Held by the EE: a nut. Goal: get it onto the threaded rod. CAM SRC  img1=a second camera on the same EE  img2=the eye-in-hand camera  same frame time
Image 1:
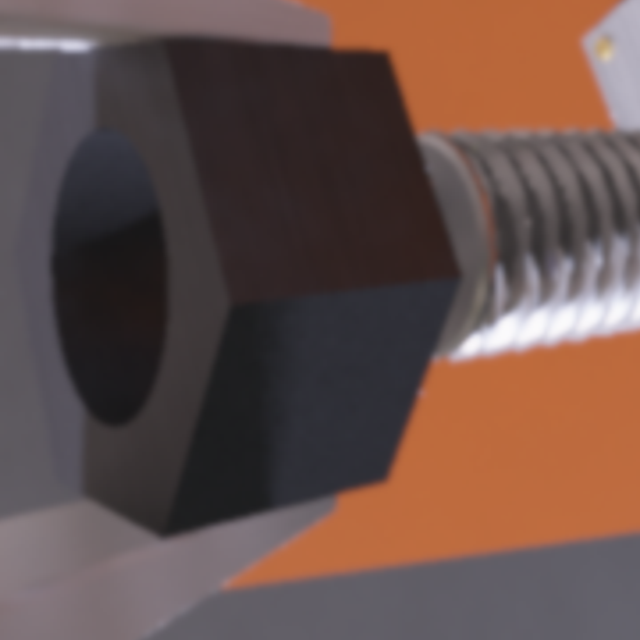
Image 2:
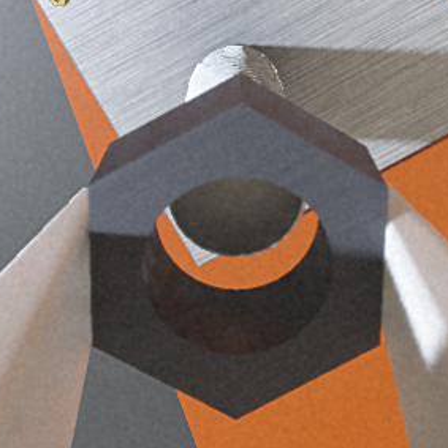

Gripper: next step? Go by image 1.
It's lined up and straight, so push it straight on.
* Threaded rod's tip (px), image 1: (415, 247)
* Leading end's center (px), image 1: (325, 255)
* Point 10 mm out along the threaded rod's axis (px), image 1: (326, 255)
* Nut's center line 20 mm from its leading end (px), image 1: (109, 275)
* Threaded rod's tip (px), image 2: (237, 193)
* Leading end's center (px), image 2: (237, 213)
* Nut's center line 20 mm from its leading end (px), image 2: (238, 266)
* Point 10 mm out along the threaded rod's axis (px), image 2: (237, 213)
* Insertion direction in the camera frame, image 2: [-0.05, -0.20, 0.98]
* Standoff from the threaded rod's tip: 0.0101 m
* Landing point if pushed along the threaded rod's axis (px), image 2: (237, 193)
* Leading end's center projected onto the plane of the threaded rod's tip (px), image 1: (415, 247)
